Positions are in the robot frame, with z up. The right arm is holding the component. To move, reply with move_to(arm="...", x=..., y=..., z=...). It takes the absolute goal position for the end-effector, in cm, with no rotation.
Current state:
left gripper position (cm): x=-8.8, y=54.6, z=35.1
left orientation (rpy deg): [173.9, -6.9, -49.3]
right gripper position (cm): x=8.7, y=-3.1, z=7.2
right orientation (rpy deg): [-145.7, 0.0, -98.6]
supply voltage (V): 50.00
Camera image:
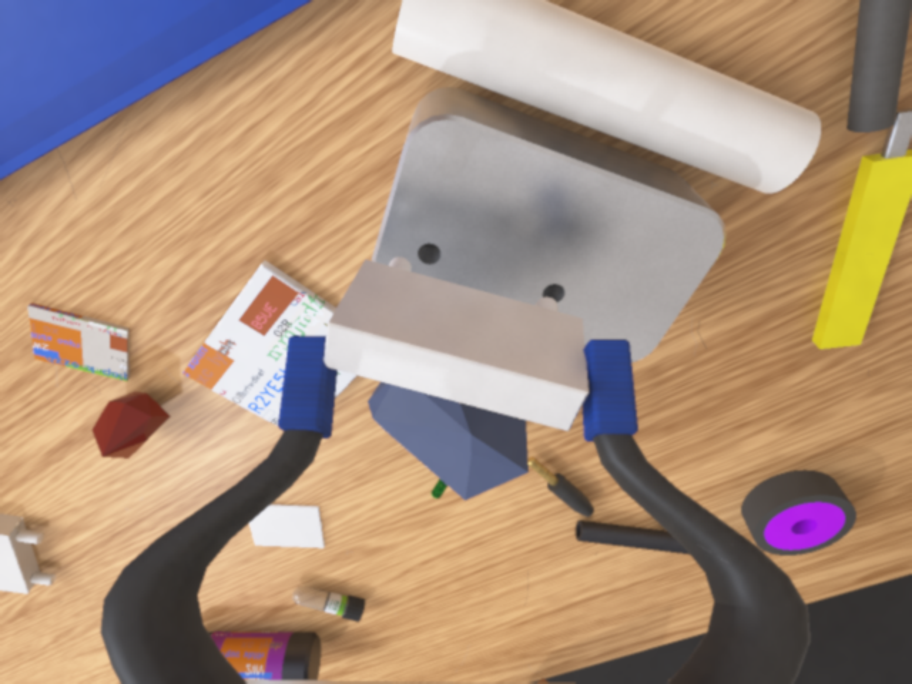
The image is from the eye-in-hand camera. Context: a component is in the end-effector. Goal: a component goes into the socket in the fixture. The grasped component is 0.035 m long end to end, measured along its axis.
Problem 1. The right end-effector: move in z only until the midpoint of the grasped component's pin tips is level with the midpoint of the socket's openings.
move_to(arm="right", x=8.7, y=-3.1, z=5.5)
